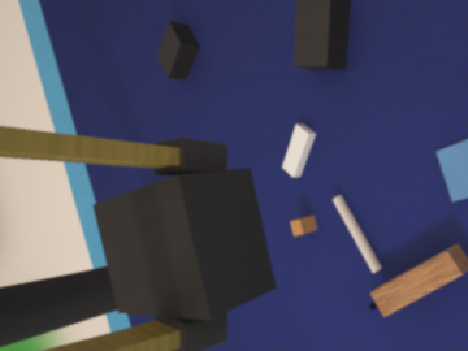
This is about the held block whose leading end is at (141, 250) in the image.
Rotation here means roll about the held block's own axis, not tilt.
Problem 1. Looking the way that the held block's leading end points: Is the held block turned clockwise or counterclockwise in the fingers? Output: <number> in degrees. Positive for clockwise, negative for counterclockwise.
-9
